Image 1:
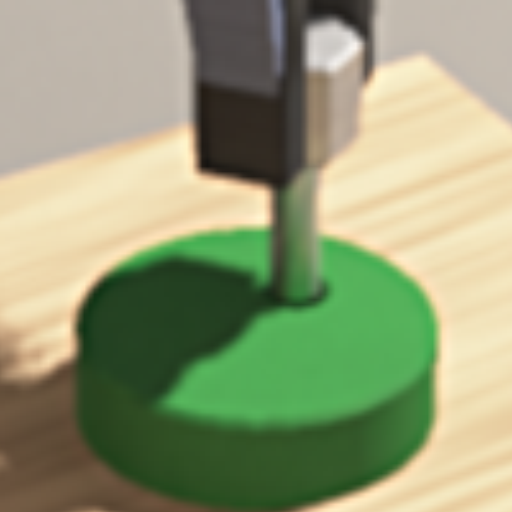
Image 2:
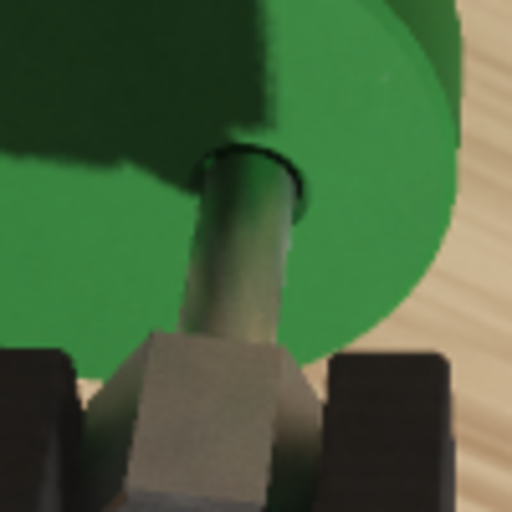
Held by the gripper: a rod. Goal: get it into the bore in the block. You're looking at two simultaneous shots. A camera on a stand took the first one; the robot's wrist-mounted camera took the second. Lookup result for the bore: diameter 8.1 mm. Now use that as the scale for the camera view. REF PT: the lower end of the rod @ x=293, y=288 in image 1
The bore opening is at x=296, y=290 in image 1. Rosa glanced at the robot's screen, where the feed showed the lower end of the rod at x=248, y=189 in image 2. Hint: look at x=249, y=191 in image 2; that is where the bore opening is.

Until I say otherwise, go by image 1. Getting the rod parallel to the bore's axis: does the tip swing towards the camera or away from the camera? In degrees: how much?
0°
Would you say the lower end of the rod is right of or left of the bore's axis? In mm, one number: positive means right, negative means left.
-0.3
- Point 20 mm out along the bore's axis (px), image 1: x=297, y=165
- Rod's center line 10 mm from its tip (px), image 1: x=294, y=226
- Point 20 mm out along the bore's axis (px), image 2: x=222, y=374
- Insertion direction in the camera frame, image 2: [0.00, -0.54, 0.84]
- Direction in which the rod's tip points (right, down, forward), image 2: [0.00, -0.54, 0.84]
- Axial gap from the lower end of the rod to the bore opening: 0.2 mm
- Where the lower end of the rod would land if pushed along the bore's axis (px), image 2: x=248, y=187
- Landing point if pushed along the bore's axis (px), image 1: x=293, y=289
